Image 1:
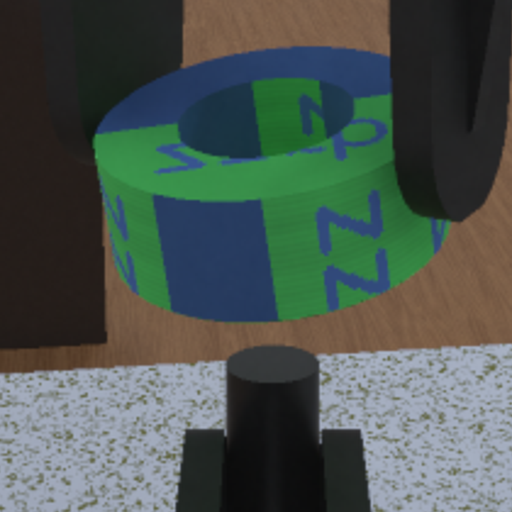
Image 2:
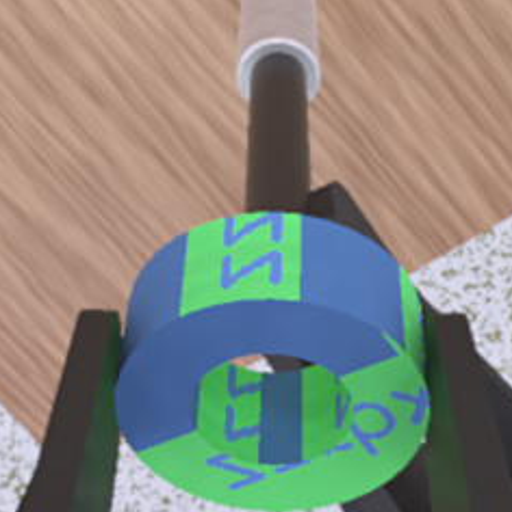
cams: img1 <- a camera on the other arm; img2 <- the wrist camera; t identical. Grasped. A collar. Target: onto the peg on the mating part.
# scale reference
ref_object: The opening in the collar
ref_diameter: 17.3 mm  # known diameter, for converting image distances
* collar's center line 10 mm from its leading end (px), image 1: [269, 137]
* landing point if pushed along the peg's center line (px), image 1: [282, 350]
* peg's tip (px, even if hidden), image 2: [278, 280]
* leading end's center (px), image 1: [282, 229]
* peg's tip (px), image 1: [272, 363]

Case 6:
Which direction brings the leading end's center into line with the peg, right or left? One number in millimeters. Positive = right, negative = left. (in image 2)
0.5
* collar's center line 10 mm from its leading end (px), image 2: [271, 393]

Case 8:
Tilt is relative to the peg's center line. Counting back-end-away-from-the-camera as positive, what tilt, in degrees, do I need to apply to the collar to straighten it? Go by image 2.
-13 degrees

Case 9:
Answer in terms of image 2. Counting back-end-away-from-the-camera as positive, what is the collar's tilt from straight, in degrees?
13 degrees

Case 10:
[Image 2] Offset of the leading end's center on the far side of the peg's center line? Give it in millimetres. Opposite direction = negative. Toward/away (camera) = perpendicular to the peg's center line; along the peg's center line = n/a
-3.2

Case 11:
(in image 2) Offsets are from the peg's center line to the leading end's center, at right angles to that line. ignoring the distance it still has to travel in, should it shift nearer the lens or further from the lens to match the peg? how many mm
further from the lens, 3.2 mm
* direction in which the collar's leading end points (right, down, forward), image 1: [0.13, 0.94, 0.30]
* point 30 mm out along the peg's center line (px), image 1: [270, 59]
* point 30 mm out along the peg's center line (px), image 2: [279, 452]

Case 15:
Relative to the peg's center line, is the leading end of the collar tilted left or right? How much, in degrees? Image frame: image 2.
1° right
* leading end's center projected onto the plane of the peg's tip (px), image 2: [274, 258]
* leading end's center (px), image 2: [274, 319]

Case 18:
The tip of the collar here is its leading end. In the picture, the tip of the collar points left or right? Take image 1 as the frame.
right

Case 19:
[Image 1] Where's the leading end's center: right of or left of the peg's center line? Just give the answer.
right
